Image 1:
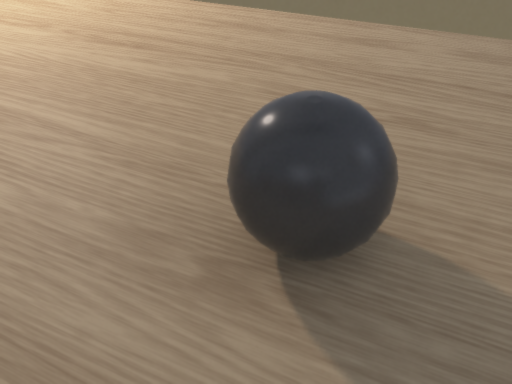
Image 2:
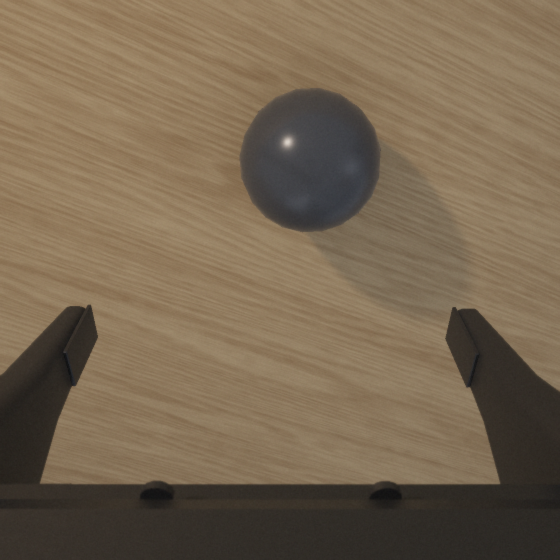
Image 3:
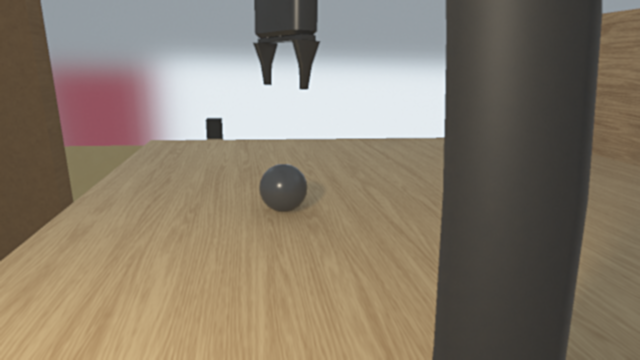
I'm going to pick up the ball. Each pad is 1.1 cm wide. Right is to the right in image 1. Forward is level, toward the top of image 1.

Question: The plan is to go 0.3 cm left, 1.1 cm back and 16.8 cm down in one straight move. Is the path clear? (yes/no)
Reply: no
